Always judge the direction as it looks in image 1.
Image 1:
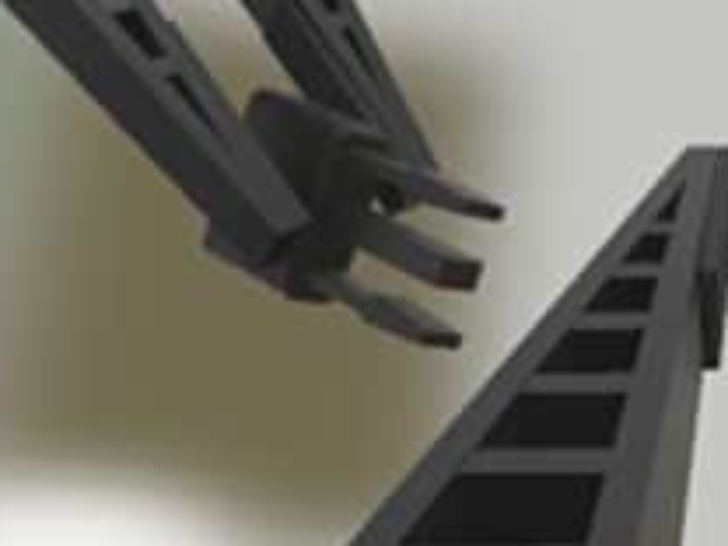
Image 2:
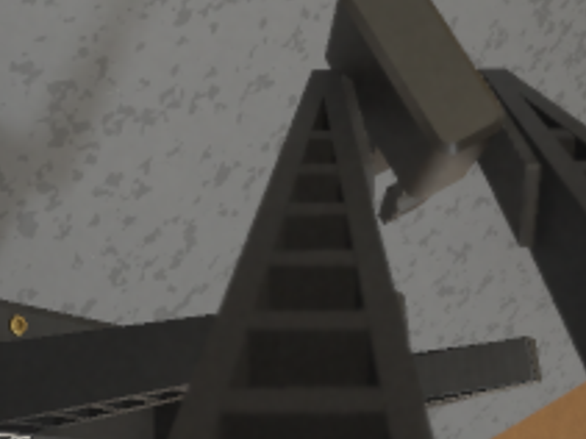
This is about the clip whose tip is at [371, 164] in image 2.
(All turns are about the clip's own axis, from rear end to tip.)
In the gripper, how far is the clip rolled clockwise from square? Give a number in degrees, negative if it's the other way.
+28
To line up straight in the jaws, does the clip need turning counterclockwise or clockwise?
Counterclockwise
